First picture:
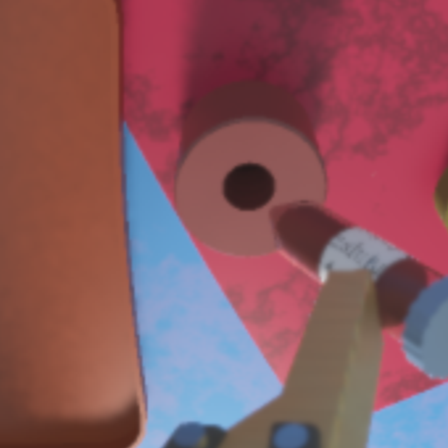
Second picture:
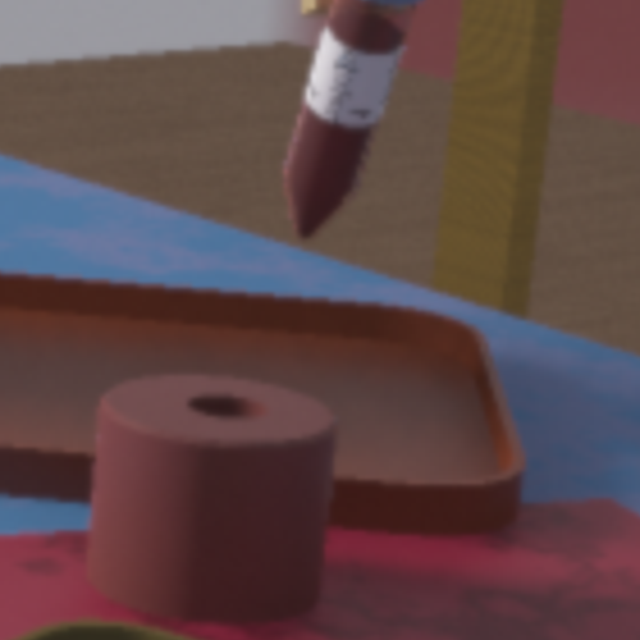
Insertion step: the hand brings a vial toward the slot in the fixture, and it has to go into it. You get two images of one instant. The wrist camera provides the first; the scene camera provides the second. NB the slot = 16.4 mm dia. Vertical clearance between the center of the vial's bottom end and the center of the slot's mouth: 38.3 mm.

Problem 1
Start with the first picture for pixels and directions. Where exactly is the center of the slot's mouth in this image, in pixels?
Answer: (249, 187)
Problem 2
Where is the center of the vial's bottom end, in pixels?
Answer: (275, 212)
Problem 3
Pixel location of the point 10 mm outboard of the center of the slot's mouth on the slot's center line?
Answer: (250, 202)
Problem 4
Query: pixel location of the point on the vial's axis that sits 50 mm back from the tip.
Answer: (400, 294)
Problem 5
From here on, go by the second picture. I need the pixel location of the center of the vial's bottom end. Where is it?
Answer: (304, 235)
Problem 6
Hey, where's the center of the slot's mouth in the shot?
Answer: (227, 407)
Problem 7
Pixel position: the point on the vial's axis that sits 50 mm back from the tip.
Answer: (366, 30)
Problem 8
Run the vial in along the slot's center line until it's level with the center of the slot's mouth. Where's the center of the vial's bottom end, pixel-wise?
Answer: (286, 418)
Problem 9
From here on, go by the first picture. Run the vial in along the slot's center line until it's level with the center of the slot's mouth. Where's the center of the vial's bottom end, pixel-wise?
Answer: (266, 151)
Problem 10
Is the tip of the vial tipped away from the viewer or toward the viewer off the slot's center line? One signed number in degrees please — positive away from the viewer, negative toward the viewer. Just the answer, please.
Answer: +5
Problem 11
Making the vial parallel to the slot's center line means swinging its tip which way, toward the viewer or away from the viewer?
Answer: toward
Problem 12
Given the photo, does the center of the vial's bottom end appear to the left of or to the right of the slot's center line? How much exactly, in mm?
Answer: right, 6 mm
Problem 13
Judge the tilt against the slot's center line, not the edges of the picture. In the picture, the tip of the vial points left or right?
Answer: left
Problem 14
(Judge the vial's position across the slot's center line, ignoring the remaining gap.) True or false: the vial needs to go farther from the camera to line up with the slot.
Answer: True
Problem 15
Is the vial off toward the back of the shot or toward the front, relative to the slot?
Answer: Toward the front
